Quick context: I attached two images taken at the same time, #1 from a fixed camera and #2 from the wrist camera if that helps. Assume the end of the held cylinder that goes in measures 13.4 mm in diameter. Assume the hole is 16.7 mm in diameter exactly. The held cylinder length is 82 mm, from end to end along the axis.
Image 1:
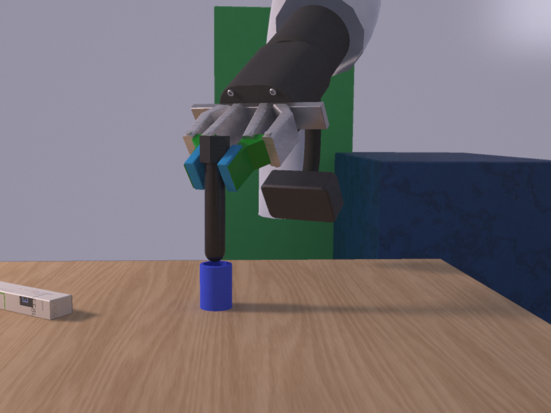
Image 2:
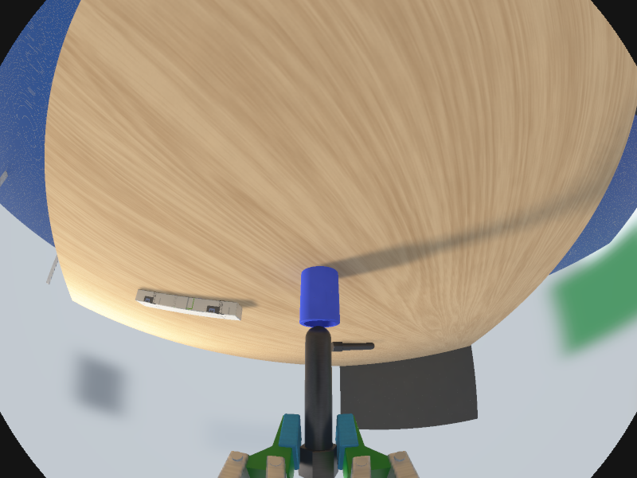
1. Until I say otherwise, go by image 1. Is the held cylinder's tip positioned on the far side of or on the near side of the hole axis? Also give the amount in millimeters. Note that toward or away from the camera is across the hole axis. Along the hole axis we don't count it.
0.4 mm to the far side
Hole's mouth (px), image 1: (216, 263)
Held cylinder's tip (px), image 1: (214, 261)
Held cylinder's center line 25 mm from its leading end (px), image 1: (214, 223)
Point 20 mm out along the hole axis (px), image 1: (215, 233)
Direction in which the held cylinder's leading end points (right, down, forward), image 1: [-0.01, 0.99, 0.12]
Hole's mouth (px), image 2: (319, 323)
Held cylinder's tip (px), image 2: (318, 326)
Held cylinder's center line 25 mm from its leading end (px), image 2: (318, 373)
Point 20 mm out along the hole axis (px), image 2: (319, 361)
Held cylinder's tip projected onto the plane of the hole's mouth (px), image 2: (318, 324)
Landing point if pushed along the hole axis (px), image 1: (214, 263)
